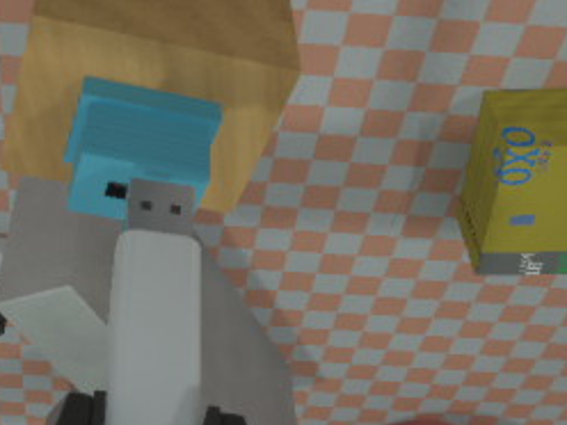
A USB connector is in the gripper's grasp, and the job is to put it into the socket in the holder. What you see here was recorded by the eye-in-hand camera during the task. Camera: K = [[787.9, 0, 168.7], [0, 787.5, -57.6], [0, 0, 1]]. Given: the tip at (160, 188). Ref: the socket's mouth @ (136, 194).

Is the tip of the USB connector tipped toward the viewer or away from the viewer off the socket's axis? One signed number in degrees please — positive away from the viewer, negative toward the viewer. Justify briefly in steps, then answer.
Tip at (160, 188)
30 mm back along its center line: (152, 351)
If it were straight, that would be at (153, 349)
The difference has a component of 2.2 px away from the viewer
At about 3.4 px/mm, that's 2.2 / 3.4 = 0.6 mm
Its tail end leans asin(0.6 / 30) = 1° that way, so its tip points toward the viewer
=> -1

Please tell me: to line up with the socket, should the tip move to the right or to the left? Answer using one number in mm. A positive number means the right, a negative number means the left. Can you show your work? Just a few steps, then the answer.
Tip at (160, 188), socket at (136, 194)
Gap along the axis ≈ 5.1 mm
Pushed straight in, it lands at (161, 166)
Its miss has a component of 22.9 px to the right
Scale that way ≈ 5.16 px/mm
Offset = 22.9 / 5.16 = 4.4 mm
=> -4.4

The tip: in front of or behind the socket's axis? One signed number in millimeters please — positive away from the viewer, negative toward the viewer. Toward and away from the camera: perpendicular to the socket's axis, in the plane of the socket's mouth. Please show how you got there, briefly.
Tip at (160, 188), socket at (136, 194)
Gap along the axis ≈ 5.1 mm
Pushed straight in, it lands at (161, 166)
Its miss has a component of 29.0 px toward the viewer
Scale that way ≈ 3.34 px/mm
Offset = 29.0 / 3.34 = 8.7 mm
=> -8.7

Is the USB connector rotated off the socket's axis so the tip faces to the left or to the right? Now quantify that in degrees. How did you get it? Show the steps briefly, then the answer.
Tip at (160, 188)
30 mm back along its center line: (152, 351)
If it were straight, that would be at (153, 349)
The difference has a component of 1.1 px to the left
At about 6.48 px/mm, that's 1.1 / 6.48 = 0.2 mm
Its tail end leans asin(0.2 / 30) = 0° that way
=> 0 degrees

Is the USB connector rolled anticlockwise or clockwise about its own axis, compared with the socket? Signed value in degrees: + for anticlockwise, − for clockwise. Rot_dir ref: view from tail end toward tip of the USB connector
+4

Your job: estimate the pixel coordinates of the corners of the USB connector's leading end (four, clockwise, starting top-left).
(129, 176), (194, 185), (189, 200), (126, 191)

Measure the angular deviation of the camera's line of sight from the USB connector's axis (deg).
53 degrees
